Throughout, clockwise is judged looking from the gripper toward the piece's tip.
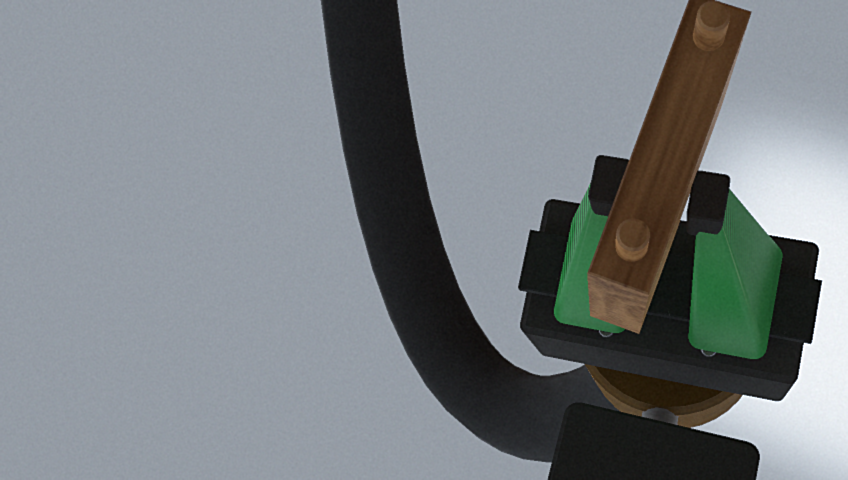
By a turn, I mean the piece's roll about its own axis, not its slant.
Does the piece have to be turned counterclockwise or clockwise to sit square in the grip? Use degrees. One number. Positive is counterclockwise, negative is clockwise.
-9
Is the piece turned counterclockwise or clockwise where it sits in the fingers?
Counterclockwise
